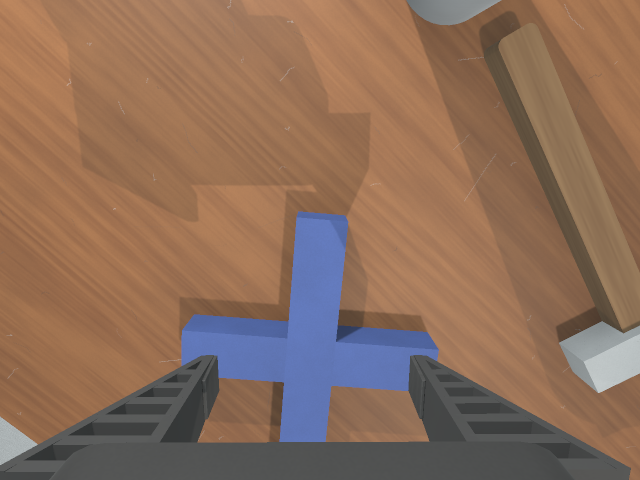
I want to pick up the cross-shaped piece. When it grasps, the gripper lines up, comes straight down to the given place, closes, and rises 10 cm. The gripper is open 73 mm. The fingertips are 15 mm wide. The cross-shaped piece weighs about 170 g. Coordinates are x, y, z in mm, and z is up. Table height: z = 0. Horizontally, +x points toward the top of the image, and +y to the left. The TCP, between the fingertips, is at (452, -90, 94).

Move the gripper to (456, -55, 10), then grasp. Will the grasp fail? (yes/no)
yes
